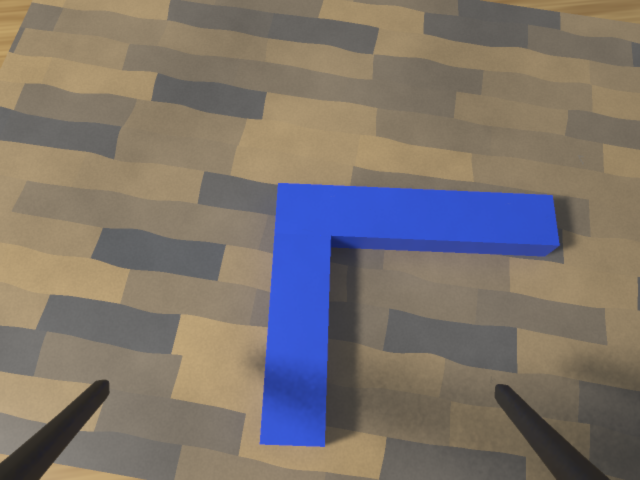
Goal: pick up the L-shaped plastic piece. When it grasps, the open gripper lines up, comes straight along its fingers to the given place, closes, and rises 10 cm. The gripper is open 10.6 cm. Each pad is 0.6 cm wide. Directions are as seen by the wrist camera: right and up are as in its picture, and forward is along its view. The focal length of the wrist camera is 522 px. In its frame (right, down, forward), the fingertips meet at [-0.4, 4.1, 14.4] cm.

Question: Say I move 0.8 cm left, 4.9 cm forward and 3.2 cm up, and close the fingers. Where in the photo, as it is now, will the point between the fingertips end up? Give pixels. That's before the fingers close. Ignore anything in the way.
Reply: [285, 264]

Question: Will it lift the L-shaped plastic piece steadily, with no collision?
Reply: Yes.
